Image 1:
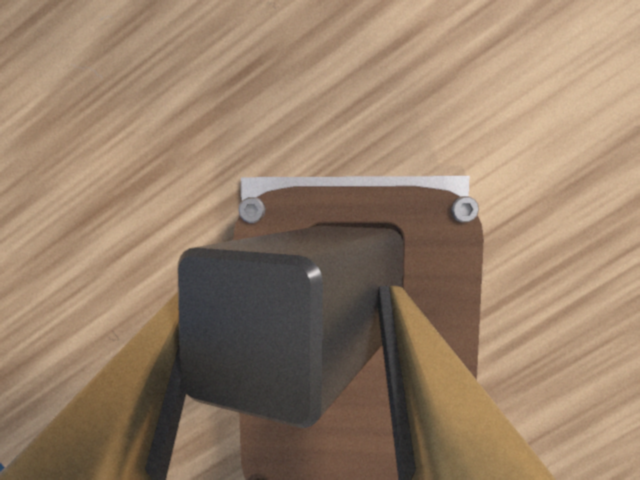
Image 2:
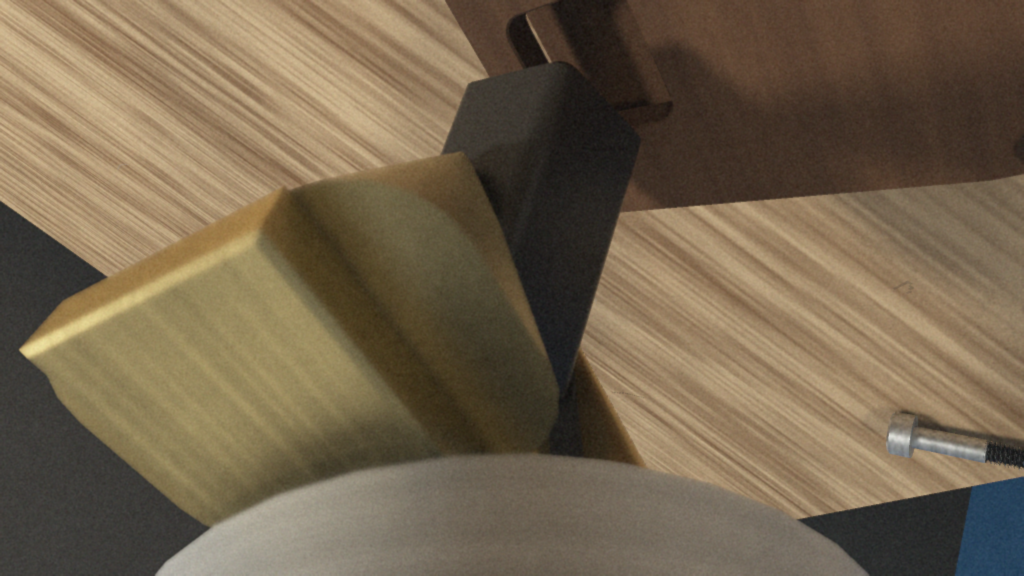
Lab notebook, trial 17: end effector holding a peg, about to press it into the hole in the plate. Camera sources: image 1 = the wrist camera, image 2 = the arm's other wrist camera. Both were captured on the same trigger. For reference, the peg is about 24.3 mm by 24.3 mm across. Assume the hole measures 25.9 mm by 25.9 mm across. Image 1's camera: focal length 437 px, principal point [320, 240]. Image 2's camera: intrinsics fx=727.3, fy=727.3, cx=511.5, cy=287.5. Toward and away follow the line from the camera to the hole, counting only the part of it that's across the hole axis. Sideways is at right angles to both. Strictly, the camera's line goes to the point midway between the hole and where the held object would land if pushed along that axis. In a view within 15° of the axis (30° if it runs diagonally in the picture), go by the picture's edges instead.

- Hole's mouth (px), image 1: [354, 271]
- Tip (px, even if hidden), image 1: [353, 276]
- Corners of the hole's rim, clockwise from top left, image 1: [305, 223], [403, 223], [401, 318], [306, 317]
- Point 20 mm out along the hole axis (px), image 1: [357, 290]
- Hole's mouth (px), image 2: [587, 70]
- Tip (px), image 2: [555, 109]
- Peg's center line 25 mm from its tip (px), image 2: [510, 240]
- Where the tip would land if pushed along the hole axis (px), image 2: [583, 73]
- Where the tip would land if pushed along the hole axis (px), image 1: [352, 267]
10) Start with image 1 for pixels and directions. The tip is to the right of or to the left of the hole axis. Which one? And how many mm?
Left, 0.5 mm
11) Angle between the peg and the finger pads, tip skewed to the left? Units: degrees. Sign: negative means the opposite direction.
-24
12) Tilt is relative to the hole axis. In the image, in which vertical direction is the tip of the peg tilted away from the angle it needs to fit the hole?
Down
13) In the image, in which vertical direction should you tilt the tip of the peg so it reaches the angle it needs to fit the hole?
Up
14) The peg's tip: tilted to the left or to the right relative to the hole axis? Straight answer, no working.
Right
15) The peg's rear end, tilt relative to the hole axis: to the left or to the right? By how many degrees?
Left, 21°
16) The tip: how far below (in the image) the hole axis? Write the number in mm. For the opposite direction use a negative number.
-1.1
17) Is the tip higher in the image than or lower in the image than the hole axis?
Higher
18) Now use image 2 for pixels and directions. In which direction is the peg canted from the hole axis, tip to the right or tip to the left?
Left
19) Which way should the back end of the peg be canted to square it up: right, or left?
It should be canted left.
